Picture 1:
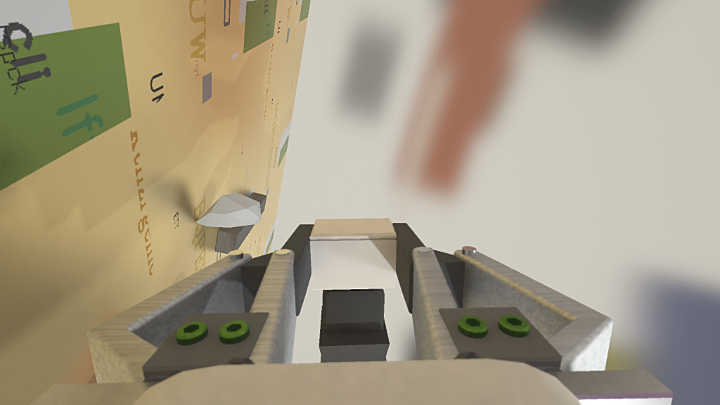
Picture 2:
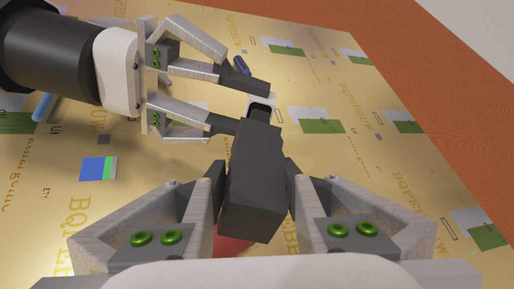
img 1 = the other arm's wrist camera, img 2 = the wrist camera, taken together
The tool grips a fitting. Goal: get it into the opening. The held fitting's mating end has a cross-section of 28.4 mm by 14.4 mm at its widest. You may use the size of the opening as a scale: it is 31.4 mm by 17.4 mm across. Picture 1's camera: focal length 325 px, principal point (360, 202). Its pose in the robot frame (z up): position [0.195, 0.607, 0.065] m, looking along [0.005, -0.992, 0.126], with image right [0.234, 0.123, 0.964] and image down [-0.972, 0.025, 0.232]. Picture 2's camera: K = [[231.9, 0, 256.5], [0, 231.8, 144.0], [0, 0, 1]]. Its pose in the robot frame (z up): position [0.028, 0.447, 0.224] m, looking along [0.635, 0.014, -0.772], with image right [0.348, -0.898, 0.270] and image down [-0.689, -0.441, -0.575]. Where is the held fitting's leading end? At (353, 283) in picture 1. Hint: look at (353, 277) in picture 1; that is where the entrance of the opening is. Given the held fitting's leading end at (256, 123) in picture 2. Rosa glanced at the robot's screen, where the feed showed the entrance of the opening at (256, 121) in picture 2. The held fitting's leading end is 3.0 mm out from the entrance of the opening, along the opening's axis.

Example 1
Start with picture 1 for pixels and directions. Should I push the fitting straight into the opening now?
Not yet. Turn the fitting 2.5° counterclockwise, as seen from its tail end. Then guide it straight in.
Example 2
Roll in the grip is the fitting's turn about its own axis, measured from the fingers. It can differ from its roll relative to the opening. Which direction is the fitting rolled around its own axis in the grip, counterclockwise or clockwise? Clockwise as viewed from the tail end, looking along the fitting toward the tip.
clockwise
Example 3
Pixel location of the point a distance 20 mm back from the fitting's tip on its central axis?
(352, 320)
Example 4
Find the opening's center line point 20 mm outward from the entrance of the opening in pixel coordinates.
(354, 315)
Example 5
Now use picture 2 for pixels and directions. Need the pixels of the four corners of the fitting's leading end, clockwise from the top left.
(253, 107), (268, 112), (259, 137), (244, 133)
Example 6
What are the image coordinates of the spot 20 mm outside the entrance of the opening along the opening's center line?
(255, 134)
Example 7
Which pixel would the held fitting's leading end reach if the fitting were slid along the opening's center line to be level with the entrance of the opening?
(256, 121)
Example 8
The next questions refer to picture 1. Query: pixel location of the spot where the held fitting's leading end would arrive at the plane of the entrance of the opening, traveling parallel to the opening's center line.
(353, 277)
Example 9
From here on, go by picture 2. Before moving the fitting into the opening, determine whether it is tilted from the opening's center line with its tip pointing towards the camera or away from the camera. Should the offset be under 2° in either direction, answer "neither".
neither
